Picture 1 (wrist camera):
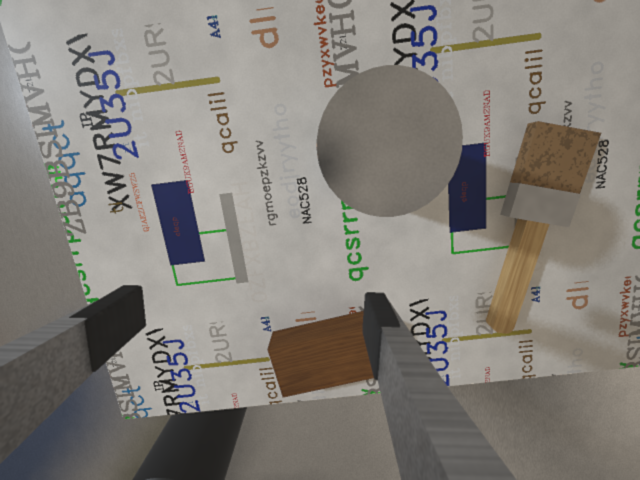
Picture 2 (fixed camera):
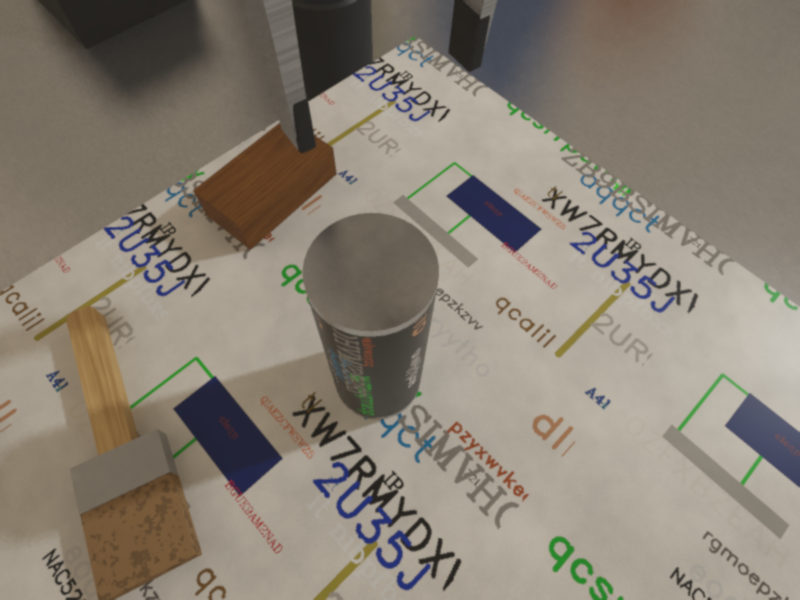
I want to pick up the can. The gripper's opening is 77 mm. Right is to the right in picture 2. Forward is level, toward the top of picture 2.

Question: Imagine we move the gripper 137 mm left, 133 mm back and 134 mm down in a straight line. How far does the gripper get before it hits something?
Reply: All the way
